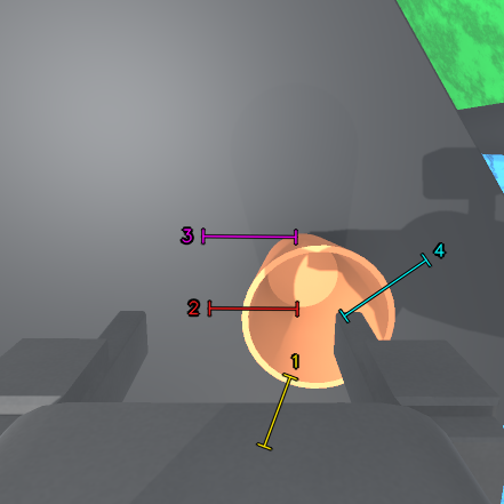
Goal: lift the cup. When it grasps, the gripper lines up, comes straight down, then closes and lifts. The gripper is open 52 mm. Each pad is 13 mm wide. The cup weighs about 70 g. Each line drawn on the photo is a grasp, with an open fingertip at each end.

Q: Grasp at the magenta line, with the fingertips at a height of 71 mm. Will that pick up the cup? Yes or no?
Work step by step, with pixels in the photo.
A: Open fingertips: (203, 236) and (295, 237)
Way in: a finger hits the cup at (299, 254).
Answer: No
